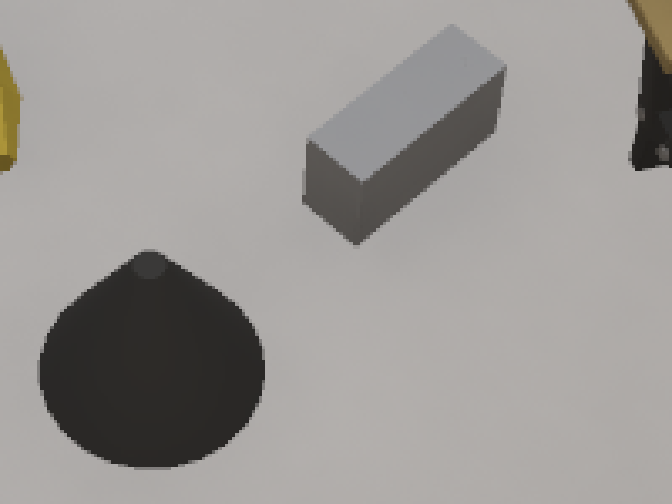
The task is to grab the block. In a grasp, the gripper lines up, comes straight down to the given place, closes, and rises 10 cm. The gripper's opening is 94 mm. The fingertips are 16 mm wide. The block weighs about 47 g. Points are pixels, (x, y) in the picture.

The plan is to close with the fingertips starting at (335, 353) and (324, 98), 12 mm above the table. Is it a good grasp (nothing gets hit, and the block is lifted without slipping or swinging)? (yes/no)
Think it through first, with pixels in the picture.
Way in: clear.
The fingers overlap it by 23 mm from their tips.
They meet a corner or a slope.
That's too steep for friction to hold.
Answer: no
